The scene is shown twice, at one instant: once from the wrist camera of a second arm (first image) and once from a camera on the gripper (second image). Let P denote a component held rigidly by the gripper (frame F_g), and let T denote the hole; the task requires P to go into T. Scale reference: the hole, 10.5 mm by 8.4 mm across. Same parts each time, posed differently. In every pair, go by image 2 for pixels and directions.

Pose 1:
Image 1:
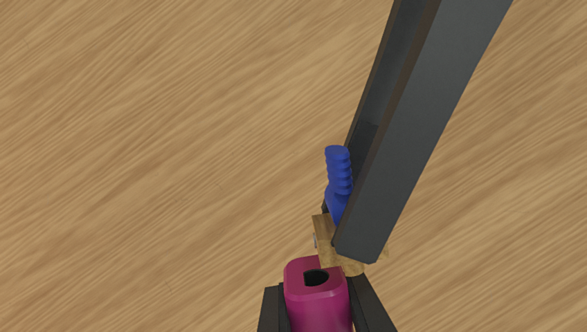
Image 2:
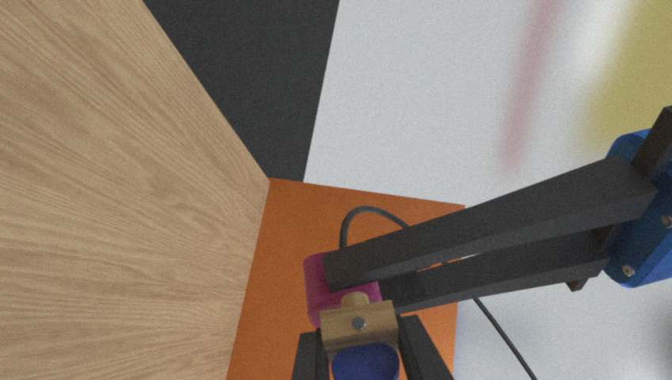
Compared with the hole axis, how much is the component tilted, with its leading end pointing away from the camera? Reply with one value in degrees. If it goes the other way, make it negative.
+1
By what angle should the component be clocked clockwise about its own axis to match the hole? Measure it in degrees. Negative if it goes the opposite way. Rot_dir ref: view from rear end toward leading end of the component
0
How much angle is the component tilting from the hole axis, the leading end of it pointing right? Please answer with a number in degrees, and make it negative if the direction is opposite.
+2
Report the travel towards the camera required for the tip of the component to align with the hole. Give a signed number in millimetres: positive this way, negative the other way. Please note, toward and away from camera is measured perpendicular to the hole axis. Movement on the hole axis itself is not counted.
-14
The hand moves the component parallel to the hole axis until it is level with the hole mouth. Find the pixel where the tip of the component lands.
(353, 296)

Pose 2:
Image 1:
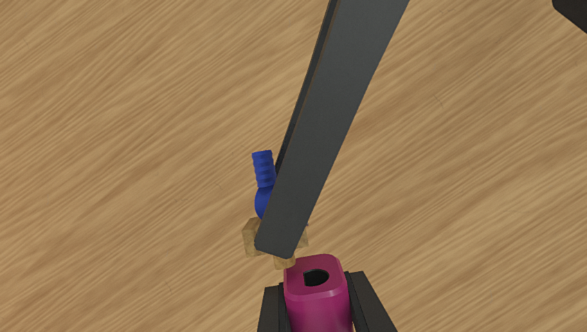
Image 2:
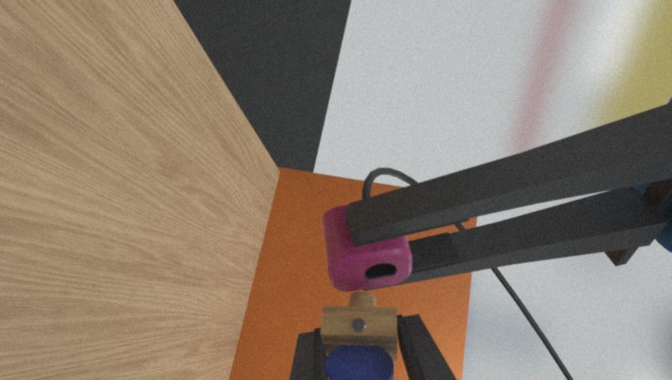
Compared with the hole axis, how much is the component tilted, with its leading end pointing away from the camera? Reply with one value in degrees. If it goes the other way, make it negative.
0
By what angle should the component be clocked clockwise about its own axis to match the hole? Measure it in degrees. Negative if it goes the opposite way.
0
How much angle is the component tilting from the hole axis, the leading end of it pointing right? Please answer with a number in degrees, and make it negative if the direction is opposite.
+11
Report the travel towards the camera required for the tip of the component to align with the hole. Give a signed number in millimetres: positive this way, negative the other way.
+10
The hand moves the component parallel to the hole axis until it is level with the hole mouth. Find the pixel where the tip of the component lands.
(361, 291)

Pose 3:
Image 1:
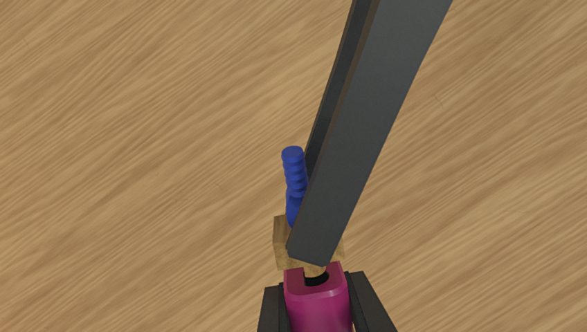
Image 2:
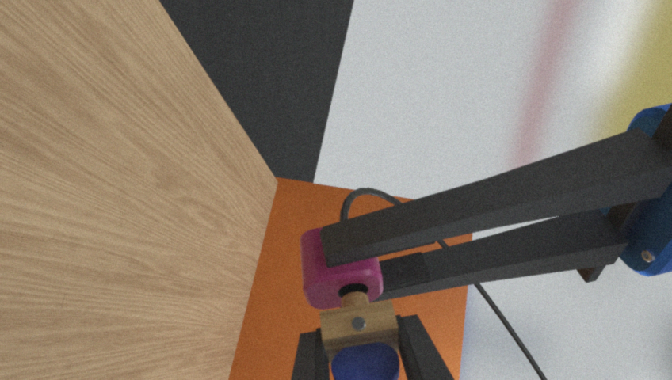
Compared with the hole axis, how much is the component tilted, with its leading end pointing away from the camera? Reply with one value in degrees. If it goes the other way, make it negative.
0
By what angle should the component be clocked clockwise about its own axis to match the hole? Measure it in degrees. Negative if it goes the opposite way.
0
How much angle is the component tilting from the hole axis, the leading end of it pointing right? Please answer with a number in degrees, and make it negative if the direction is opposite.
0
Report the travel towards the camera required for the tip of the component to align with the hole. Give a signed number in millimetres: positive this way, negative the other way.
0
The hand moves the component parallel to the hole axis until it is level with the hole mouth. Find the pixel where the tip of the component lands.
(353, 291)
